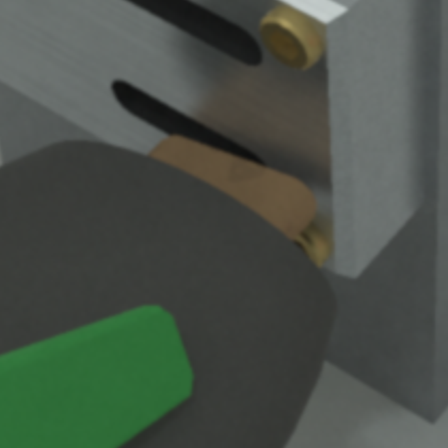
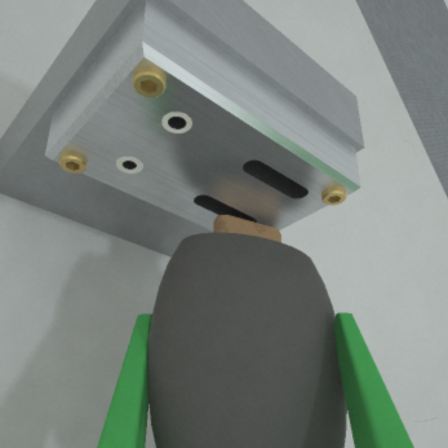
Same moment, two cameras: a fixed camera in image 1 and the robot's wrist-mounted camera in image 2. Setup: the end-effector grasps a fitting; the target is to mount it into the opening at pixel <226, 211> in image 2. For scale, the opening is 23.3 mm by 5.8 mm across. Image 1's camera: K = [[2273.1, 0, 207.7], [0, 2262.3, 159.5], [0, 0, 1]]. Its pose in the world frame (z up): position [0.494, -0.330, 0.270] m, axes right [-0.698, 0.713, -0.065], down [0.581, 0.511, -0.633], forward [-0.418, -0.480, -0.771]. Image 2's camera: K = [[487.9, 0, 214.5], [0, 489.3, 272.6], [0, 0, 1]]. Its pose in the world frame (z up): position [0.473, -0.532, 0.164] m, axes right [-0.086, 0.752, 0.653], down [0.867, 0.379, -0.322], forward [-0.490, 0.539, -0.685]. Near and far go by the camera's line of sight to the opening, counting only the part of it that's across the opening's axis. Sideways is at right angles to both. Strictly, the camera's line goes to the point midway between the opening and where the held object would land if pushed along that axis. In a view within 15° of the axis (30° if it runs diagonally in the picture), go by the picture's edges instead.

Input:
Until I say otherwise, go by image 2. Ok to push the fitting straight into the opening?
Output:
No. Roll the fitting 14° clockwise, as seen from its rear end. Move the fitting 6.6 mm left and 5.7 mm to the near side. Then guide it straight in.
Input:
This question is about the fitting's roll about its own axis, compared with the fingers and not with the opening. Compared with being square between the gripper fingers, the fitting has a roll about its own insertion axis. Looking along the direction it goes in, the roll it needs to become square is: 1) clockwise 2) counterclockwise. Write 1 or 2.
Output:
2
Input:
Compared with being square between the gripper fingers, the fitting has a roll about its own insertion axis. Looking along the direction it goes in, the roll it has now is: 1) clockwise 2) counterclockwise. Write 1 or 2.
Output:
1
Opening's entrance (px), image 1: [189, 132]
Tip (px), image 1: [240, 172]
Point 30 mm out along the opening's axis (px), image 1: [16, 306]
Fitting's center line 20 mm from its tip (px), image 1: [127, 290]
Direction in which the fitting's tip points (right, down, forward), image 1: [0.62, -0.63, 0.47]
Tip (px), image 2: [248, 225]
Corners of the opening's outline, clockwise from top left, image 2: [189, 201], [202, 192], [260, 221], [246, 228]
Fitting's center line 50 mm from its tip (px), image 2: [252, 390]
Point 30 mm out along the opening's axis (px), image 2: [226, 305]
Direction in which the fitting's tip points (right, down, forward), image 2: [0.00, -0.90, 0.43]
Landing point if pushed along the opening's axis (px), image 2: [248, 221]
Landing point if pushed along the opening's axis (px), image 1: [249, 163]
